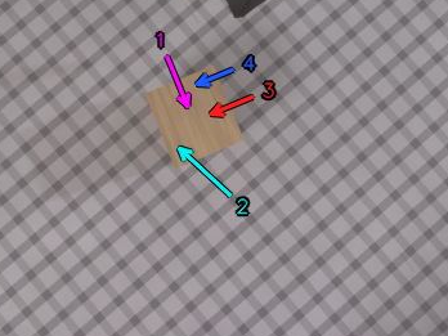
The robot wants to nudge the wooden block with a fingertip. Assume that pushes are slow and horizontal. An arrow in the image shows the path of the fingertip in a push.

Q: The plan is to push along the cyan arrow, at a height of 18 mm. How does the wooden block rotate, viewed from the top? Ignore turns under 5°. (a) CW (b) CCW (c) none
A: a
